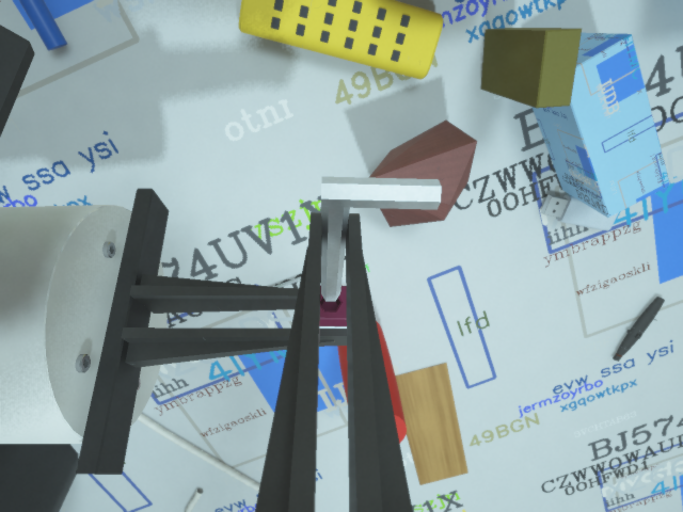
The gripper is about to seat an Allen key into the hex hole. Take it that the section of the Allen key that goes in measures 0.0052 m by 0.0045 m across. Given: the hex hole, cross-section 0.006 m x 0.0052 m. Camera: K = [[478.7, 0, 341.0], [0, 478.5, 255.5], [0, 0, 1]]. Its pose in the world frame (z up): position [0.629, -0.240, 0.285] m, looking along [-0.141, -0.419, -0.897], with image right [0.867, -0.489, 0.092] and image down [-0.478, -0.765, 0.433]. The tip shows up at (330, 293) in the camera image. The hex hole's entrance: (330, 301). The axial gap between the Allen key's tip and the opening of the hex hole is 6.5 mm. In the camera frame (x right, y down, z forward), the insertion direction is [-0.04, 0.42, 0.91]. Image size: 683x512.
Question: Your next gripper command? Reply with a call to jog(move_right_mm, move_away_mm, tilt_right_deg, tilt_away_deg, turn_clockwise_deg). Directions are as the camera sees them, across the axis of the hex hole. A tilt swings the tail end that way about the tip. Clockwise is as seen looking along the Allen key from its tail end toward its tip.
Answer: jog(0.0, 0.0, 0, 0, 0)
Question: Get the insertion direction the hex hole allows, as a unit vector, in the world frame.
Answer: [-0.36, -0.68, -0.64]
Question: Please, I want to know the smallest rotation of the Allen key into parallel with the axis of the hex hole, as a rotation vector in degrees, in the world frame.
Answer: [0, 0, 0]
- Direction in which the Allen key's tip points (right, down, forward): [-0.04, 0.42, 0.91]
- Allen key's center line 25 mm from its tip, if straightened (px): (333, 254)
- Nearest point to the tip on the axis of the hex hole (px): (330, 293)
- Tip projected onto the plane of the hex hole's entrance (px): (330, 301)
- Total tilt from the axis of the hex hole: 0 degrees
